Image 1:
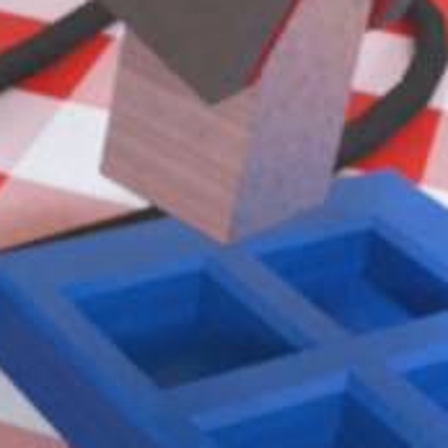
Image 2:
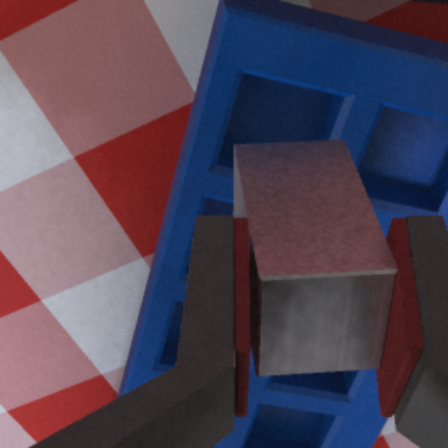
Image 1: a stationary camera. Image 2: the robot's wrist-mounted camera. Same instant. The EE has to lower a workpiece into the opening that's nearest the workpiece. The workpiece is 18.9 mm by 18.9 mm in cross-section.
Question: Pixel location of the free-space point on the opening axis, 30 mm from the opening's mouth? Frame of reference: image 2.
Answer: x=295, y=220
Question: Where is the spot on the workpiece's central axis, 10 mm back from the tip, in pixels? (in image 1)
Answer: x=227, y=112
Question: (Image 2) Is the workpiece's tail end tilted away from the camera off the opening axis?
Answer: Yes
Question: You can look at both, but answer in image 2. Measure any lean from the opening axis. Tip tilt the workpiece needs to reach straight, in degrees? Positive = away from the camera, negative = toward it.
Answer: +2°
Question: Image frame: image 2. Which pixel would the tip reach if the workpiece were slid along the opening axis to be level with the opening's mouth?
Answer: x=277, y=140
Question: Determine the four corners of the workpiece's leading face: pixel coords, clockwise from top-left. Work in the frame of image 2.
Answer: x=236, y=145, x=341, y=140, x=332, y=227, x=235, y=232
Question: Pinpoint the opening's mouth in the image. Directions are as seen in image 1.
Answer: x=185, y=316
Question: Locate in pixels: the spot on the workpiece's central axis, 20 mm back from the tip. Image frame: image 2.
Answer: x=305, y=256
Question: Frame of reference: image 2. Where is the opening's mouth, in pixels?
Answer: x=279, y=135
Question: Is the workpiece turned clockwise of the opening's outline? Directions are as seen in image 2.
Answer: No.
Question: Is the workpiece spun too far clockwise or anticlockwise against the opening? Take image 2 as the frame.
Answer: anticlockwise
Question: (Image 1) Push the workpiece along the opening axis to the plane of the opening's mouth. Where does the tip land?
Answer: x=191, y=321
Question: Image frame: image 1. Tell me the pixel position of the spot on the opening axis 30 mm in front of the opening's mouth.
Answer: x=219, y=91
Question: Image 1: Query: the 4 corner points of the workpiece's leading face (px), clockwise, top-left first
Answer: x=102, y=176, x=199, y=141, x=319, y=204, x=223, y=245
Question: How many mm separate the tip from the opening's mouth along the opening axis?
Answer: 17.8 mm
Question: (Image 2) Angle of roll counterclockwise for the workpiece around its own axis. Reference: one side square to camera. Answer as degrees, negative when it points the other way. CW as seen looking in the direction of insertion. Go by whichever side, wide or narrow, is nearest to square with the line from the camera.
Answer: -15
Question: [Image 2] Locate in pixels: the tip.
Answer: x=286, y=188
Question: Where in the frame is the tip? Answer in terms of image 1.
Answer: x=211, y=190
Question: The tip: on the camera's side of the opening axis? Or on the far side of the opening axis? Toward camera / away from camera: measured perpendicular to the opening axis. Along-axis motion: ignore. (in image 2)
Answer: Far side
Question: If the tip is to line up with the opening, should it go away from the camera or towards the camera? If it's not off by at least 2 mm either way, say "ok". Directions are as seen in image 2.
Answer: ok
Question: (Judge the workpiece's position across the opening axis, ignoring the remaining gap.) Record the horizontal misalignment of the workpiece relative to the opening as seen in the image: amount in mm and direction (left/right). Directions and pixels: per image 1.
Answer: 0.8 mm right
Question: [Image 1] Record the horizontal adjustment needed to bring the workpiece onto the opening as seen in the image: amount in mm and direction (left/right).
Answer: 0.8 mm left
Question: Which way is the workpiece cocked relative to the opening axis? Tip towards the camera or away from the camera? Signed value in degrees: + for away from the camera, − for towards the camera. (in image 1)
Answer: -2
